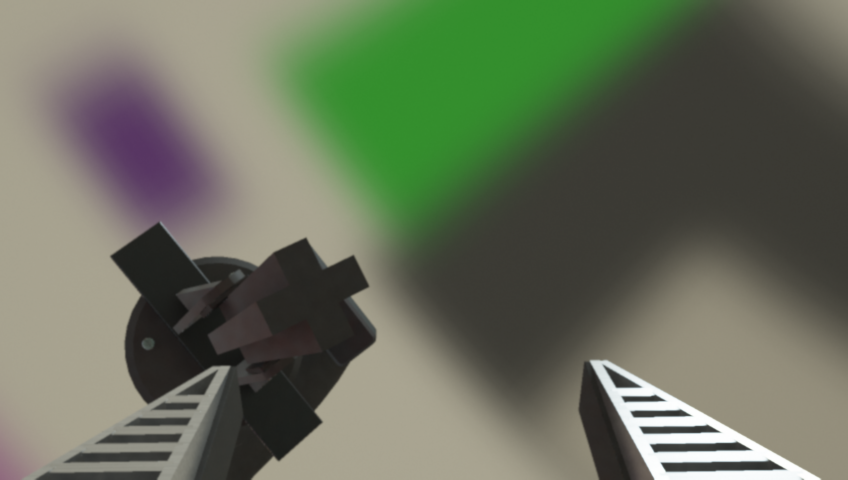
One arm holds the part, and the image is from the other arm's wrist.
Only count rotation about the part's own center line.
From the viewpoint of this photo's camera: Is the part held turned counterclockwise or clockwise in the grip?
clockwise
